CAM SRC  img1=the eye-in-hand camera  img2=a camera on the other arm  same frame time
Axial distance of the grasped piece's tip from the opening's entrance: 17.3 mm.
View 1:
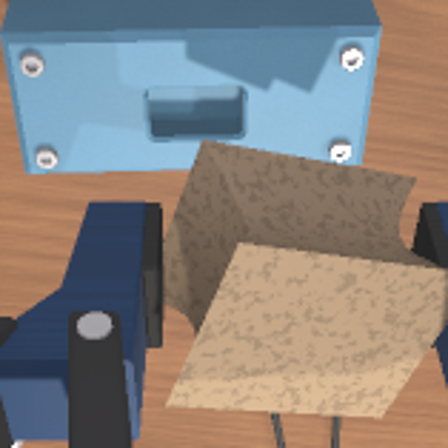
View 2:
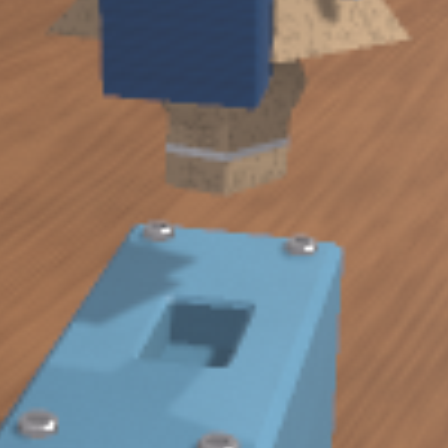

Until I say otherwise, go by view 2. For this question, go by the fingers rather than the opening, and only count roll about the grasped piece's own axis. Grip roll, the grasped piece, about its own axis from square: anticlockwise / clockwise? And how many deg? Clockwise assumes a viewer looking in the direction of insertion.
19 deg clockwise
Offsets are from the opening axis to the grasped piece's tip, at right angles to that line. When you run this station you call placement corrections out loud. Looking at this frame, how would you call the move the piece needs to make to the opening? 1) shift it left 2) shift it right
1
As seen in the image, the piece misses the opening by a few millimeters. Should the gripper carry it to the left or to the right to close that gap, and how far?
To the left, 4 mm
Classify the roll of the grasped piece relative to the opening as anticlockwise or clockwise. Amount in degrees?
19 deg clockwise
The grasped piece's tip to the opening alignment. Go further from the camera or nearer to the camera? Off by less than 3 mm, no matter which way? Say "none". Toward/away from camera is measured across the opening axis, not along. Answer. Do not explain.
nearer
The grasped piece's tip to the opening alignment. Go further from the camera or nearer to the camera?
nearer
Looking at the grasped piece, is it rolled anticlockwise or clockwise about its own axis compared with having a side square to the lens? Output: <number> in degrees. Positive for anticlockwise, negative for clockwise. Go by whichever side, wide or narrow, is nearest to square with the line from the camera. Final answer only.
-29
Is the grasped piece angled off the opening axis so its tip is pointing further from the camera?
no
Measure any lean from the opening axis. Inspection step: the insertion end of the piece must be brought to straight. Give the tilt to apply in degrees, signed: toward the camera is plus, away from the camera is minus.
-9°
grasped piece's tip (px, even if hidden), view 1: (250, 171)
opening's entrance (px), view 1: (195, 114)
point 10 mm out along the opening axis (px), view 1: (197, 142)
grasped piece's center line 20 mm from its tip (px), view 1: (278, 240)
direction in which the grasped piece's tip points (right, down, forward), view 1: [-0.20, -0.66, 0.72]
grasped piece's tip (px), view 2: (226, 181)
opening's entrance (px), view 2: (195, 329)
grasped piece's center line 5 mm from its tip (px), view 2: (228, 144)
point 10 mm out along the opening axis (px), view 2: (196, 259)
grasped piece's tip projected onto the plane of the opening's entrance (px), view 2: (223, 301)
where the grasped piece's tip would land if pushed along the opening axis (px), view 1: (243, 120)
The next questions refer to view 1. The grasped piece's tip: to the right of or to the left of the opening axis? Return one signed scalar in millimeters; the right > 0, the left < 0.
+9
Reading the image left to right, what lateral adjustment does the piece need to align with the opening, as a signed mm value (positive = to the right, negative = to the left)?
-9 mm
